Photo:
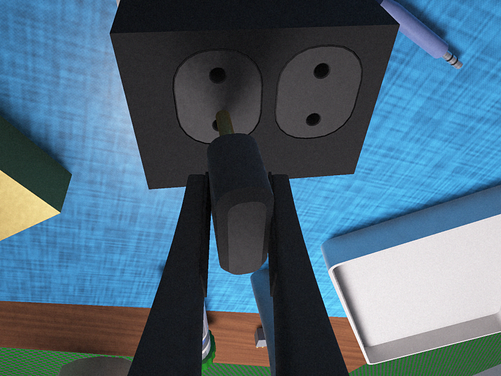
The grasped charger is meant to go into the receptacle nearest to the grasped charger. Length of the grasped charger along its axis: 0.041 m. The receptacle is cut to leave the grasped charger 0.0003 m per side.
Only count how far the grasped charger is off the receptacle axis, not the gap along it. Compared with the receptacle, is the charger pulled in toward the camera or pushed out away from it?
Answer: Pushed out
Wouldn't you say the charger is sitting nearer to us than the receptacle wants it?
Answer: No
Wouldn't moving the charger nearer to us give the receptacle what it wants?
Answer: Yes
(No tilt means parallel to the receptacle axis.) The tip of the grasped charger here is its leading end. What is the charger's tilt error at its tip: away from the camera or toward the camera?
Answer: The tip is off by 2° toward the camera.
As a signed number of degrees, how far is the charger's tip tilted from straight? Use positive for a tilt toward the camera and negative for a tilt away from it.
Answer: +2°
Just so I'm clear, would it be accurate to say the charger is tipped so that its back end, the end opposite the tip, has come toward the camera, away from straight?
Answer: No
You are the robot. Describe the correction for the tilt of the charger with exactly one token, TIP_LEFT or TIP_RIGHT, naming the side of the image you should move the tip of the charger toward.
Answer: TIP_RIGHT
